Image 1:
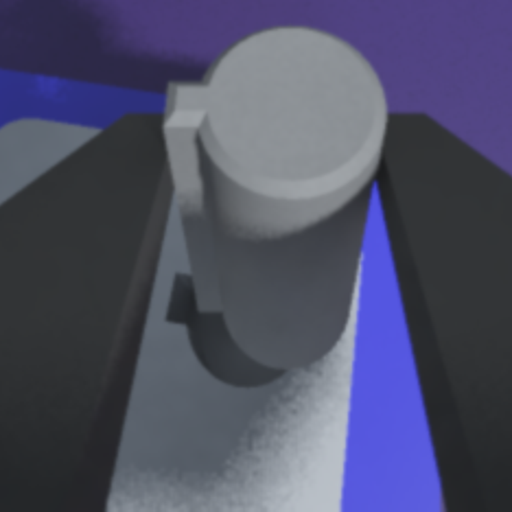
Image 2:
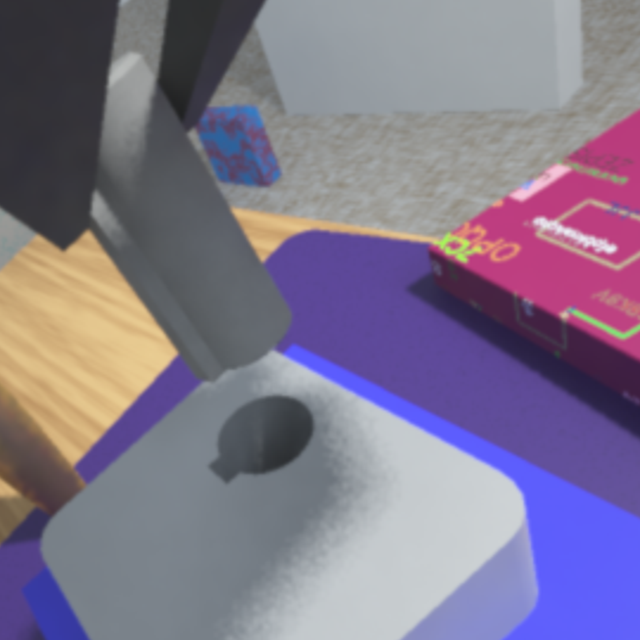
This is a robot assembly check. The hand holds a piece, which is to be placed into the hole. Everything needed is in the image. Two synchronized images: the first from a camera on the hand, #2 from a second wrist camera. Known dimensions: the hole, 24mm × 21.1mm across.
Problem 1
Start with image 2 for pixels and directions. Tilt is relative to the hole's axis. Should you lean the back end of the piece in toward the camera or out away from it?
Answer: toward

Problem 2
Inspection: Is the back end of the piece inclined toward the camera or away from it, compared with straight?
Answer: The back end is inclined 10.2° away from the camera.

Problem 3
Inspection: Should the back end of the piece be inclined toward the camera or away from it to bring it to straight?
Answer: The back end should be inclined 10.2° toward the camera.

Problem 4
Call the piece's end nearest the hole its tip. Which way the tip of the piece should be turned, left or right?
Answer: It should be turned to the left.

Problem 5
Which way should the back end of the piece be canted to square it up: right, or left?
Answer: It should be canted right.

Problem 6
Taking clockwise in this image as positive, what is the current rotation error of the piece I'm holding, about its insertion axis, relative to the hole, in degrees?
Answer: -9.6°

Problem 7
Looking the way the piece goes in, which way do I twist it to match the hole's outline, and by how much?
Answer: Clockwise, 9.6°

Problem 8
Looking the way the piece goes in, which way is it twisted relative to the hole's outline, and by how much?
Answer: Counterclockwise, 9.6°

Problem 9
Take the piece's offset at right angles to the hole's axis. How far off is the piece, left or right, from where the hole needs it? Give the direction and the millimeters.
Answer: 6.2 mm right

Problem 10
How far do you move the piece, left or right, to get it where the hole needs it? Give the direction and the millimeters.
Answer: 6.2 mm left

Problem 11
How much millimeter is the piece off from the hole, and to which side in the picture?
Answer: 6.2 mm to the right

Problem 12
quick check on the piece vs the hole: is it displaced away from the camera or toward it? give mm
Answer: away from the camera, 2.6 mm

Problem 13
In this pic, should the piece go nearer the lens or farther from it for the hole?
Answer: Nearer

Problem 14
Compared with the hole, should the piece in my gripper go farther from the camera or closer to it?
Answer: It should go closer to the camera.
